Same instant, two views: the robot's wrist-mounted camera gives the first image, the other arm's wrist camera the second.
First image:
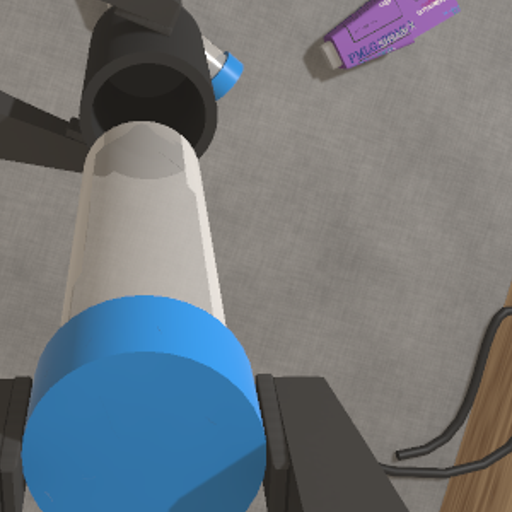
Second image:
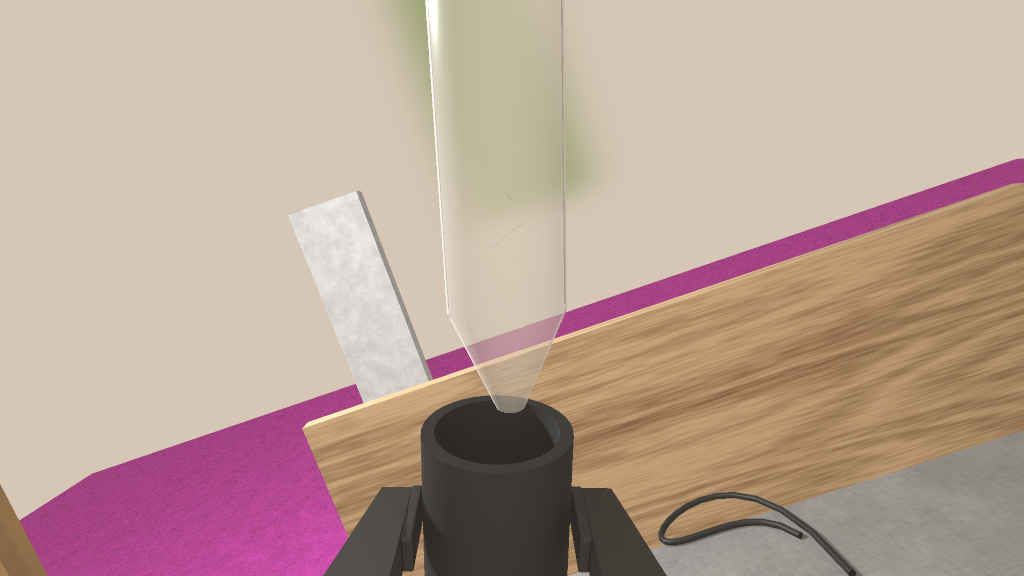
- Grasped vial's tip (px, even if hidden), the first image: (141, 136)
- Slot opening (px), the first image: (148, 117)
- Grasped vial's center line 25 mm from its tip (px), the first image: (141, 184)
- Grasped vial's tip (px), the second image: (510, 406)
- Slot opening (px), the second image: (497, 428)
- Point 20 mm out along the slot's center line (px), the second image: (498, 338)
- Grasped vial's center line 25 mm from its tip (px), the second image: (506, 289)
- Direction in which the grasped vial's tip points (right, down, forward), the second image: [0.04, 0.97, 0.24]
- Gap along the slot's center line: 6 mm
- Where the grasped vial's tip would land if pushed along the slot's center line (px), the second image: (510, 430)
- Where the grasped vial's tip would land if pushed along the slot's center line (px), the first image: (141, 126)

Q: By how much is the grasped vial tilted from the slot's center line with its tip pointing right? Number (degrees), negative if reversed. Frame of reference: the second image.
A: 3

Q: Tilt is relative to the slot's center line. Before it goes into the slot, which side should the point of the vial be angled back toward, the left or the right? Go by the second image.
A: It should be angled back toward the left.

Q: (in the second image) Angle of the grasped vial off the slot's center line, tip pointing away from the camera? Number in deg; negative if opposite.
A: 1

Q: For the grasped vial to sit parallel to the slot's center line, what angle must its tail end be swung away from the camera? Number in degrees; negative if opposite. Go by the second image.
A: 1
